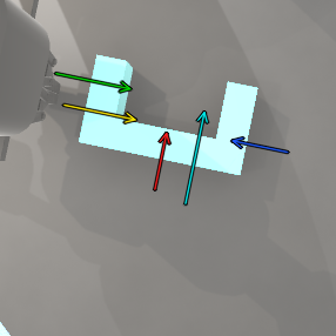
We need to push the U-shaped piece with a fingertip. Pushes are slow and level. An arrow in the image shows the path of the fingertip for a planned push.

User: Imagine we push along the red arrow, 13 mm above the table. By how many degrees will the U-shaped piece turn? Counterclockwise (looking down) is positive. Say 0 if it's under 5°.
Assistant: 0
